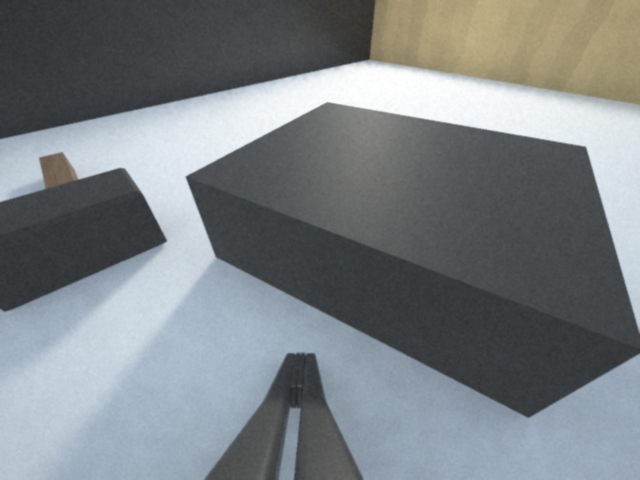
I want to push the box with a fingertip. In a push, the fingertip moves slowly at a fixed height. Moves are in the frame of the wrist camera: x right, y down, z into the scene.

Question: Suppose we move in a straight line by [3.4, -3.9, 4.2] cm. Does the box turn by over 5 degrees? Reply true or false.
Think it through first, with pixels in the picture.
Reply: The push goes from [301, 361] to [353, 278].
In the picture, it goes mostly up.
The center of mass is at [392, 204]. Projected to the push's height, it's at [386, 231].
The push's line passes through the center of mass.
Pushing up, through the center of mass, slides it with almost no turn.
Answer: false

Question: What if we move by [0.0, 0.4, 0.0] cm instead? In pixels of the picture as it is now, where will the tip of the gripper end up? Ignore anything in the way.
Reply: [301, 368]
